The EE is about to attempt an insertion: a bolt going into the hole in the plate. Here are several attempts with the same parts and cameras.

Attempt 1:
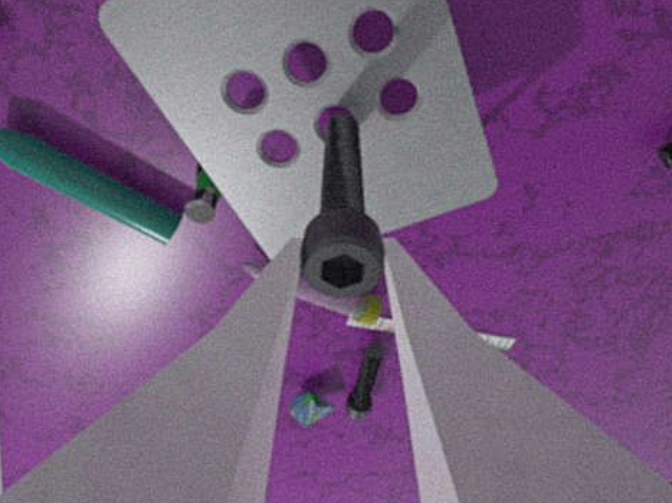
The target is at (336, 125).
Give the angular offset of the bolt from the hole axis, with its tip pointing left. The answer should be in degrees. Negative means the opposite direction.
0
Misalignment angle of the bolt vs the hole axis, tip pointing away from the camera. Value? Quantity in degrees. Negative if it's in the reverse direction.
0
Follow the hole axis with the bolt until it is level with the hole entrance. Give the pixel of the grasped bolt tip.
(342, 123)

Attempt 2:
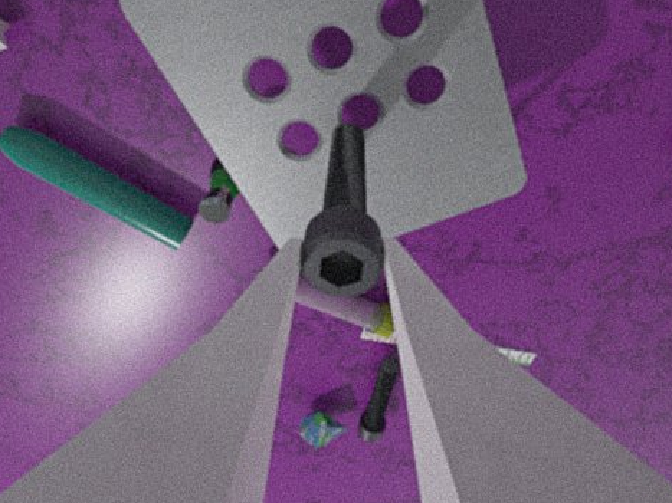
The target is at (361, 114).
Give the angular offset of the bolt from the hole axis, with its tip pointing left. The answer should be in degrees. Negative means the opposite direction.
-2
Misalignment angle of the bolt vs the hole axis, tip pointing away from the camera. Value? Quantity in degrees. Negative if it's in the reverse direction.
0
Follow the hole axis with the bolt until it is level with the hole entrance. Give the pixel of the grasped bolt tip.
(348, 137)

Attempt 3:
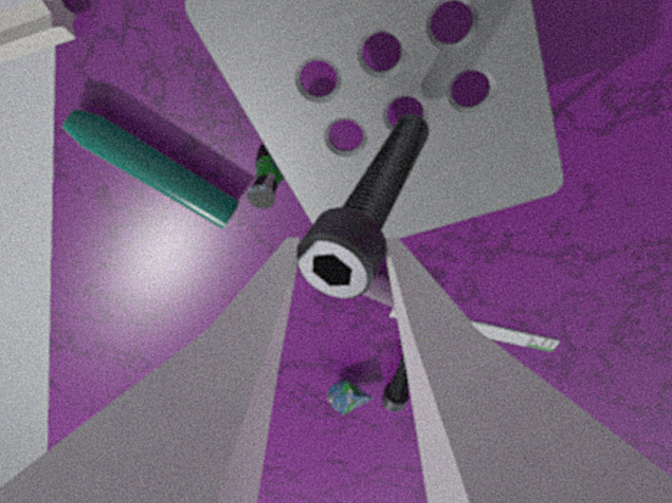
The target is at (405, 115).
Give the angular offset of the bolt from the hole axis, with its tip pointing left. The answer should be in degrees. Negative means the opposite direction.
-17
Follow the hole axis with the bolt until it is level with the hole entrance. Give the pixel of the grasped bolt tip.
(411, 115)

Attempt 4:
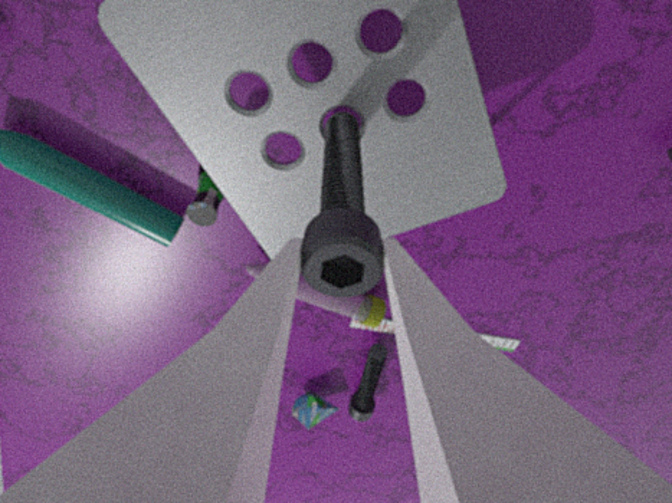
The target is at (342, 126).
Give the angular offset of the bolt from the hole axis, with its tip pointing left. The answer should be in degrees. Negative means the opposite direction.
0
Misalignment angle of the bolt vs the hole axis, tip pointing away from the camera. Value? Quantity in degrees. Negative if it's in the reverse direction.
0
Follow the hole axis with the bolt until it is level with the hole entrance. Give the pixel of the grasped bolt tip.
(342, 126)

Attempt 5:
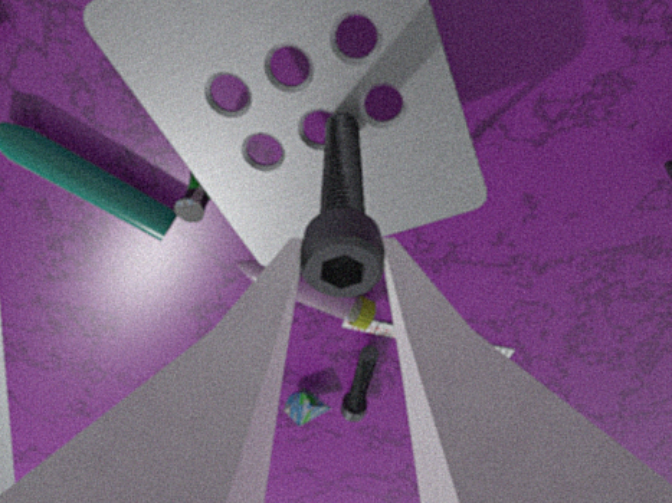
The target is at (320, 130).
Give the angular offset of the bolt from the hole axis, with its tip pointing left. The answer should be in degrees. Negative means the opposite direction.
+4
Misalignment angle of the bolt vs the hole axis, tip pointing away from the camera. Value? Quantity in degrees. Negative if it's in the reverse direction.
+1
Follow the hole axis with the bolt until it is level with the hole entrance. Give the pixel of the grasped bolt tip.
(342, 126)

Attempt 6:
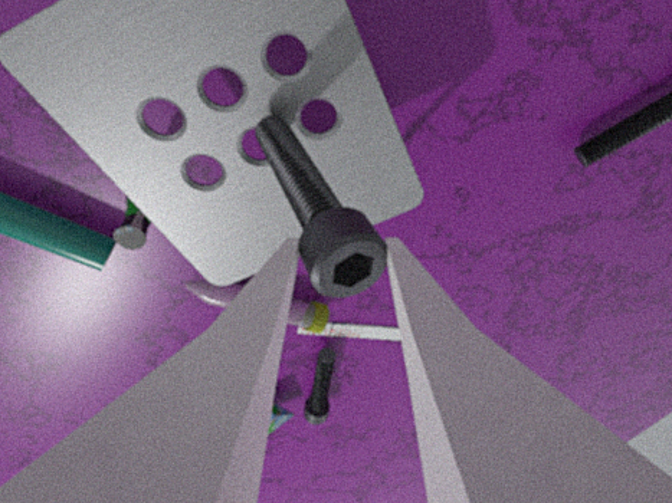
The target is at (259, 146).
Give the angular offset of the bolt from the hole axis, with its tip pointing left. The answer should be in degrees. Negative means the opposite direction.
+15
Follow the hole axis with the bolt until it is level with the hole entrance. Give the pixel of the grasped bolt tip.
(272, 124)

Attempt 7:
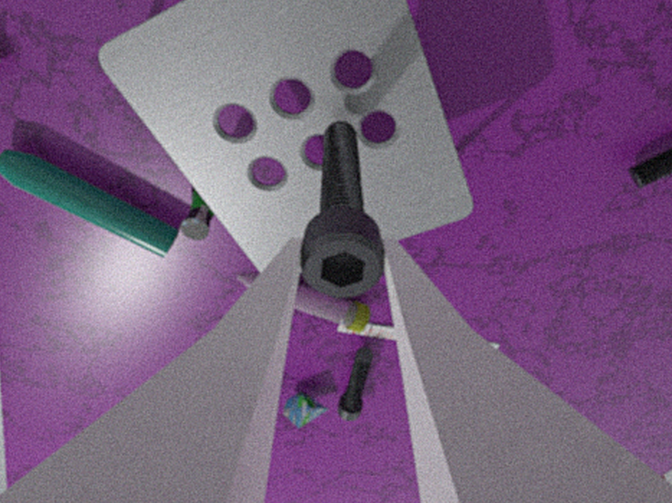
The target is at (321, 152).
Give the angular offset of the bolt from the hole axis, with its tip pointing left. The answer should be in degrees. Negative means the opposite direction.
0
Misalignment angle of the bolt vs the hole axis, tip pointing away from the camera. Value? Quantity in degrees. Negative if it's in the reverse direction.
+3
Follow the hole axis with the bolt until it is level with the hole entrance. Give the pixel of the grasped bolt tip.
(340, 125)

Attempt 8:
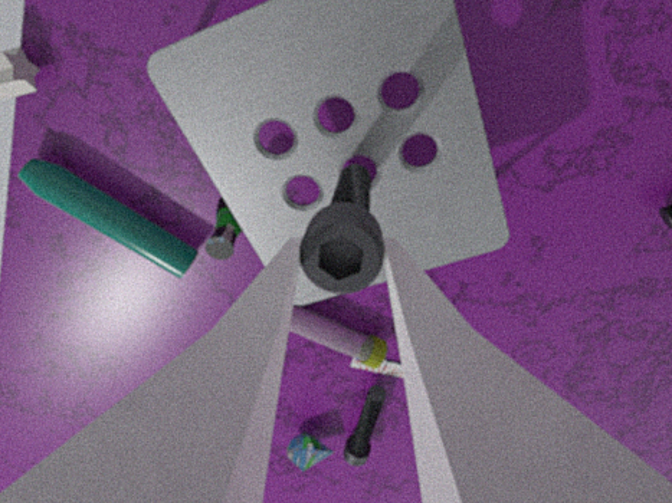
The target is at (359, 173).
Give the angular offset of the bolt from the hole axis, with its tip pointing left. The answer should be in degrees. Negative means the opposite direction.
-2
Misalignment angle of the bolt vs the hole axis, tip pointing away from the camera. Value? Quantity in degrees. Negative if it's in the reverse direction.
+13
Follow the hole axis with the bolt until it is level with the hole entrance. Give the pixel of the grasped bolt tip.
(355, 174)
